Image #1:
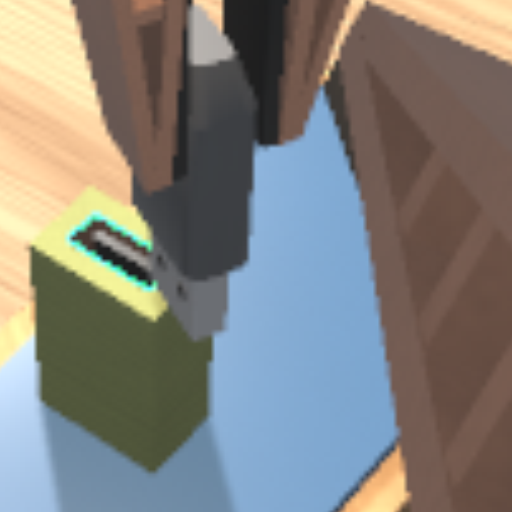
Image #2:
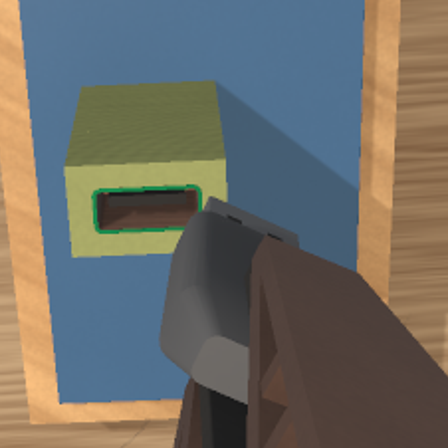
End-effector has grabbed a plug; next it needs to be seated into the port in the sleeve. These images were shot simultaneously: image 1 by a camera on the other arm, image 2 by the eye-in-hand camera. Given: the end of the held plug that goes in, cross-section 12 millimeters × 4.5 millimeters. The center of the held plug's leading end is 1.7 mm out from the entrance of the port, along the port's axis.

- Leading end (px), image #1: (187, 304)
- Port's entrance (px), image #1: (121, 251)
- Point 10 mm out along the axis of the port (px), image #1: (121, 198)
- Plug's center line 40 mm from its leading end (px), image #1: (195, 43)
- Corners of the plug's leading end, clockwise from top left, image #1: (148, 277), (182, 266), (226, 331), (192, 343)
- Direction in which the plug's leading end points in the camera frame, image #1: [0.03, 0.67, 0.74]
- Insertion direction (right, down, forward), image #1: [0.04, 0.59, 0.81]
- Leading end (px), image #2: (246, 230)
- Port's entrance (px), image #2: (147, 209)
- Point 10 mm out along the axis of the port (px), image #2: (146, 242)
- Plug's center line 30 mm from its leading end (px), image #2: (248, 327)
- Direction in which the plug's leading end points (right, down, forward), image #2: [0.06, -0.37, 0.93]
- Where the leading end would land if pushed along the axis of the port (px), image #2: (245, 224)
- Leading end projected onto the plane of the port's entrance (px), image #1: (186, 312)
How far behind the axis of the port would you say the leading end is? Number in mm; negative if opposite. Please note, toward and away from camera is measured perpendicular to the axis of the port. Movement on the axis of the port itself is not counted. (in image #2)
3
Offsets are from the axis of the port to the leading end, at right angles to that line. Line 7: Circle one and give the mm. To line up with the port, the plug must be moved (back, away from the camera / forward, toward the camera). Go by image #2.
Forward, toward the camera, 3 mm
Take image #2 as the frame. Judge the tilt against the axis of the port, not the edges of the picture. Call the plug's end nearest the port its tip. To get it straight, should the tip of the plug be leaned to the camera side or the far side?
Lean it 5° to the camera side.
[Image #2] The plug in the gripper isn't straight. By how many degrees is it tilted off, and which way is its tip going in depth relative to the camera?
5°, tip away from the camera
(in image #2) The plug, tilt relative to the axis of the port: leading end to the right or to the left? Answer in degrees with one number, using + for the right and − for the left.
3
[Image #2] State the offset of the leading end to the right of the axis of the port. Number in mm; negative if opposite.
12
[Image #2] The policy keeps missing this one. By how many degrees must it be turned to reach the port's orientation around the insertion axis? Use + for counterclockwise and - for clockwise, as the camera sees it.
27°
